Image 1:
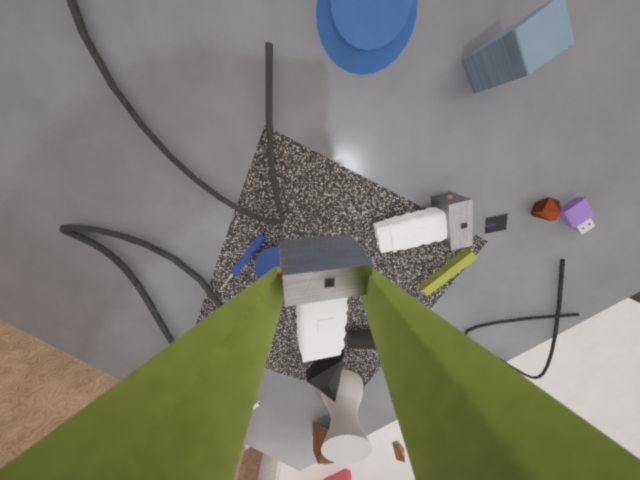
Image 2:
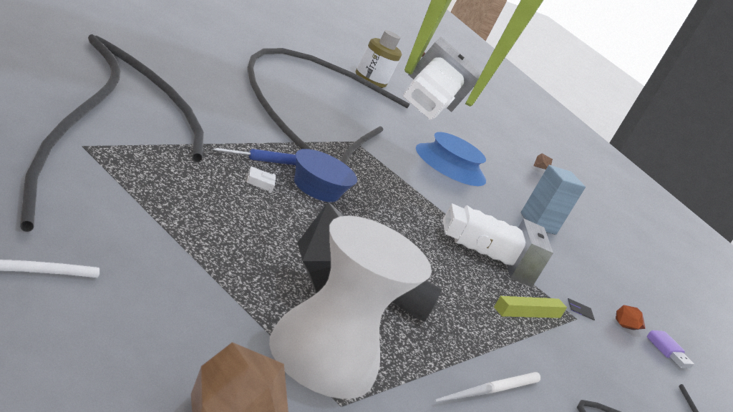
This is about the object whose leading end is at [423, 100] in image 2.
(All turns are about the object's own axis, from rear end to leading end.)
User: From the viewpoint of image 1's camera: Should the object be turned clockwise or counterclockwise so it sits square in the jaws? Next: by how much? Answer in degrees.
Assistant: clockwise, 13°
